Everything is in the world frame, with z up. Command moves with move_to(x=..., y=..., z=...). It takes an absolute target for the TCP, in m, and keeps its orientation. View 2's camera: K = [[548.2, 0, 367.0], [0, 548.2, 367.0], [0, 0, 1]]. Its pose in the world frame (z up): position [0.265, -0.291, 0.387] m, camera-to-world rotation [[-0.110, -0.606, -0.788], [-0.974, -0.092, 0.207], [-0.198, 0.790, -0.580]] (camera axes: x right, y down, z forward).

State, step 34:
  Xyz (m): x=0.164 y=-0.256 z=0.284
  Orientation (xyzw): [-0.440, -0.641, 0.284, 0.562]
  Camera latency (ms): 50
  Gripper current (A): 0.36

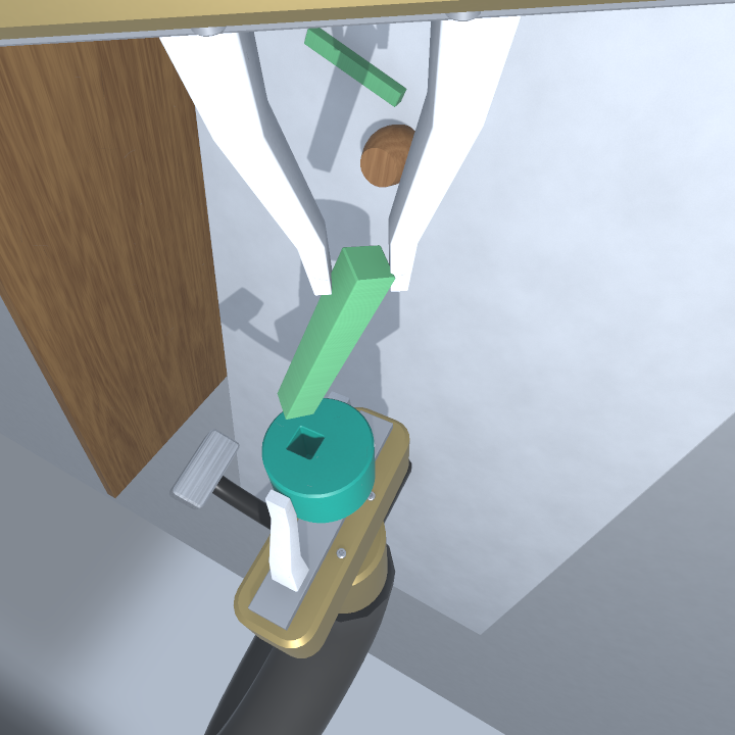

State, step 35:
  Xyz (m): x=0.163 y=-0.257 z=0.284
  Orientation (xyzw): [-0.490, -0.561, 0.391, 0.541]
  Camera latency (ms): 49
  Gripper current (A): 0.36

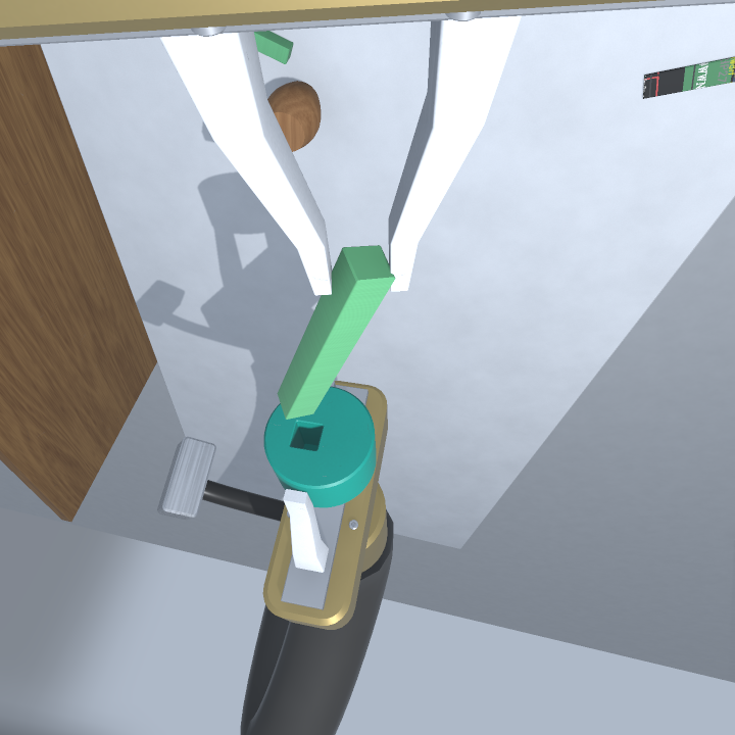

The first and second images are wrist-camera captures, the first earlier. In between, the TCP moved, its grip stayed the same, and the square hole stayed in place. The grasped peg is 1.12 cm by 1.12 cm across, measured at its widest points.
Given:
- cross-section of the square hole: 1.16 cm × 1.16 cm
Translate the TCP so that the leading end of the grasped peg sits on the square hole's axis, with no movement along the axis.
move_to(x=0.163, y=-0.257, z=0.284)

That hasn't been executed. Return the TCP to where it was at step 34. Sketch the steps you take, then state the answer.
Now at x=0.163 y=-0.257 z=0.284
Move by x=0.001 y=0.001 z=0.000
x: 0.163 + 0.001 = 0.164
y: -0.257 + 0.001 = -0.256
z: 0.284 + 0.000 = 0.284
Final answer: move_to(x=0.164, y=-0.256, z=0.284)
